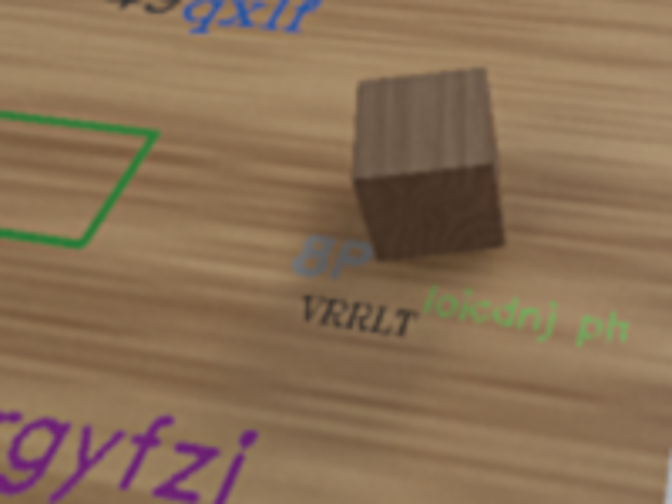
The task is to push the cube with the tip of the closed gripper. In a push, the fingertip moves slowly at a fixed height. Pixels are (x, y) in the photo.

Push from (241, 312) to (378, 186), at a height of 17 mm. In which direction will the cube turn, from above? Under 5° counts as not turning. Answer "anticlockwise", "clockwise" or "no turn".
no turn
